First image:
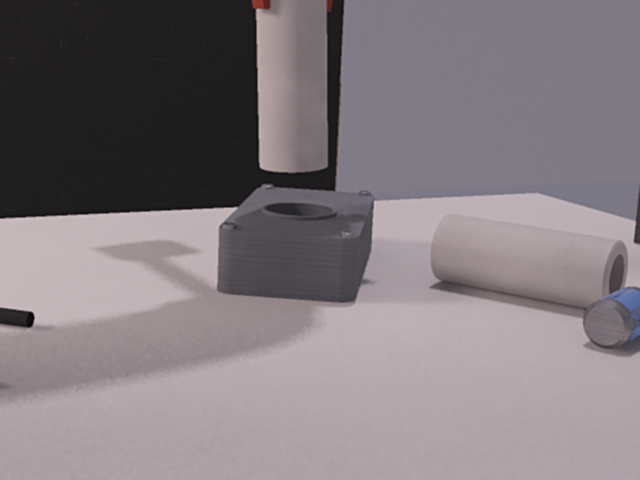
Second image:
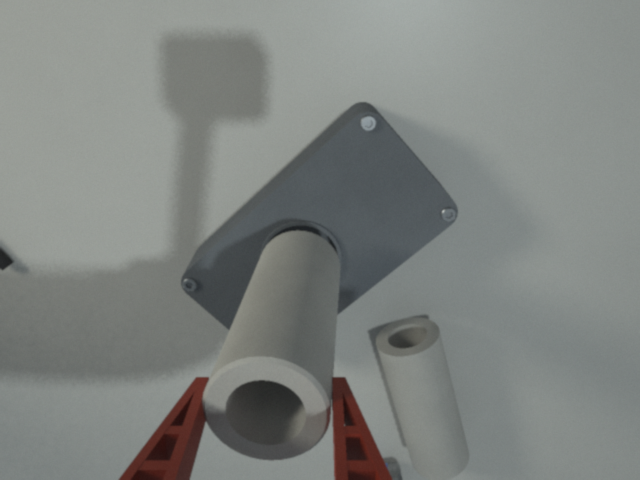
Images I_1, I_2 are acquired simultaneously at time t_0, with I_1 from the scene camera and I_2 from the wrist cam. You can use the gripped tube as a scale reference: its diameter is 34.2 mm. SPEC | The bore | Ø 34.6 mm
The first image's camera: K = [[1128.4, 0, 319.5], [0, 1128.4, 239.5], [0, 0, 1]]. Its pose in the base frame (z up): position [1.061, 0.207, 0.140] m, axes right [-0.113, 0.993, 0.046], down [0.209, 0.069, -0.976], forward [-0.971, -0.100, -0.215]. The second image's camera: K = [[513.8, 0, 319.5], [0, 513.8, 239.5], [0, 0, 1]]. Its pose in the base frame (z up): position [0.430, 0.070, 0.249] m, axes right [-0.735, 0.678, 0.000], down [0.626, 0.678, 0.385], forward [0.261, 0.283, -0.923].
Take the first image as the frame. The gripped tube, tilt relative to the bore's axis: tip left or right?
right

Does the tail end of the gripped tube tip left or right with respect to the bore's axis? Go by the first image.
left

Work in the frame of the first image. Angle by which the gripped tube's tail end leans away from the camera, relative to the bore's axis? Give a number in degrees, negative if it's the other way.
-2

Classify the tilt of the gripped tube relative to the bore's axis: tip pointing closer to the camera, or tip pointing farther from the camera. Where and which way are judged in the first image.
farther

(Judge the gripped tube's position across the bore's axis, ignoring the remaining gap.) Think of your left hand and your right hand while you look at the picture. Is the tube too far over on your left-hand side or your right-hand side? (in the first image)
It's too far over on the left-hand side.

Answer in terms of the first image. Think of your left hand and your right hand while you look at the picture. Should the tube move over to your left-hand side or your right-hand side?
It should move over to the right-hand side.

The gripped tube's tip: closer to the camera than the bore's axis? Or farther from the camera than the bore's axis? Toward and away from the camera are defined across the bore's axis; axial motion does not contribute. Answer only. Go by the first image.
farther

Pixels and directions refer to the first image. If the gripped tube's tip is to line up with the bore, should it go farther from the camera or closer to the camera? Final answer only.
closer
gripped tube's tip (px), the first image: (293, 165)
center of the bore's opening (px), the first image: (299, 209)
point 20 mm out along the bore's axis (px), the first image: (301, 170)
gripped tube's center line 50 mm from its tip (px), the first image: (292, 66)
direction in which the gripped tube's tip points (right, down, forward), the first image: [0.01, 0.97, 0.25]
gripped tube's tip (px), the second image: (299, 268)
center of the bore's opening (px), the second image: (301, 260)
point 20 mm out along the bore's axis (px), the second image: (299, 279)
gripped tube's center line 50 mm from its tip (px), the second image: (284, 333)
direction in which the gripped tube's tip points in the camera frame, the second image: [0.06, -0.38, 0.92]
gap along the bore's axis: 21.3 mm
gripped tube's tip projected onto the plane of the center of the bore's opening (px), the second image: (301, 248)
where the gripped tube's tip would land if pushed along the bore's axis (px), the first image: (292, 207)
